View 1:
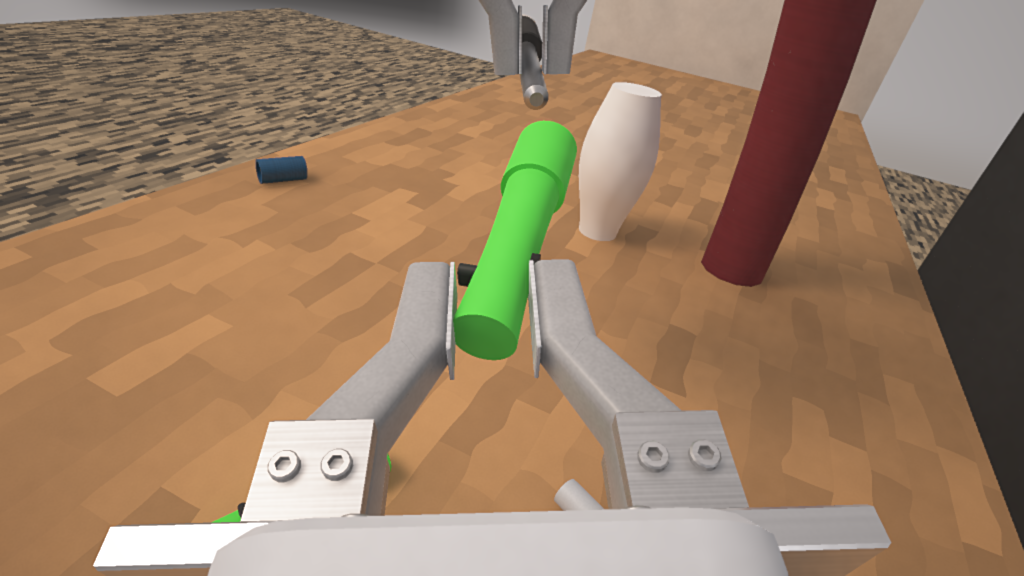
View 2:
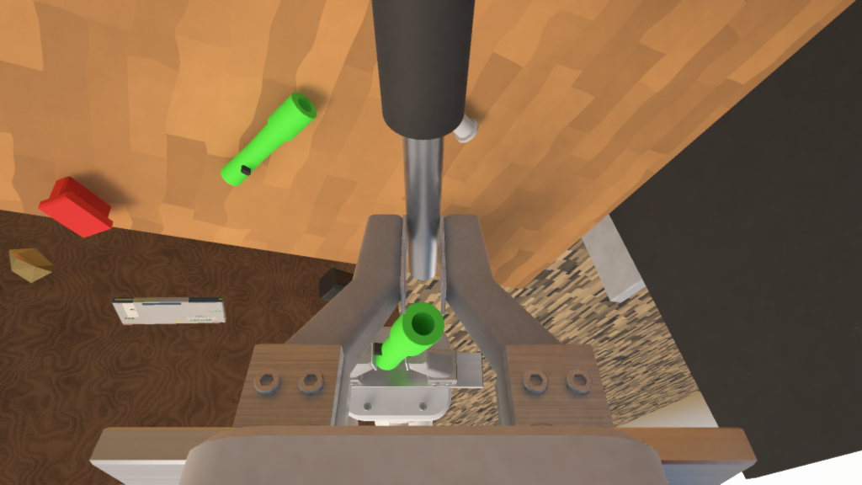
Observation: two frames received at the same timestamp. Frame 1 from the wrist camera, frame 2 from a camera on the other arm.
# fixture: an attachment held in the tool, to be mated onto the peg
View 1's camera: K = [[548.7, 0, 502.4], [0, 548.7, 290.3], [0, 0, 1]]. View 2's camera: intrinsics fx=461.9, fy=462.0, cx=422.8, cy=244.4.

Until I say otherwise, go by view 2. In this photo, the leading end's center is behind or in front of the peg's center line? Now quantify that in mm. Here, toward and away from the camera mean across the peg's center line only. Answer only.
0 mm
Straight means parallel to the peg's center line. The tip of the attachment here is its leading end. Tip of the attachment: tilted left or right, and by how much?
Right by 15°
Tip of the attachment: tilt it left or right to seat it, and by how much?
Left by 15°
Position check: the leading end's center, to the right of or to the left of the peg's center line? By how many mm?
0 mm
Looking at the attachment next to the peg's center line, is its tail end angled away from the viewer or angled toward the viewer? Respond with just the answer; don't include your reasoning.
away
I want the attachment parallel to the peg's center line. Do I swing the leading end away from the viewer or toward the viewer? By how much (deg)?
away, 9 degrees
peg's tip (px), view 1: (536, 99)
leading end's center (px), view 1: (547, 147)
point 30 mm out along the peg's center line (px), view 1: (543, 131)
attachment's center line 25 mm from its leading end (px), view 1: (530, 197)
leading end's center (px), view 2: (423, 323)
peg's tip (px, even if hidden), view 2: (423, 270)
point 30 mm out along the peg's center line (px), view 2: (423, 310)
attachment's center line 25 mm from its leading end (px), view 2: (408, 336)
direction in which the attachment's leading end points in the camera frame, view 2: [0.26, -0.39, -0.88]
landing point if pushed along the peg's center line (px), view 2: (423, 270)
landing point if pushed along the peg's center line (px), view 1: (536, 99)
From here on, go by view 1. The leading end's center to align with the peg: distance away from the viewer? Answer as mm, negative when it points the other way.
0
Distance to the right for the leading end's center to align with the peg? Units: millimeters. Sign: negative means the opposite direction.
0
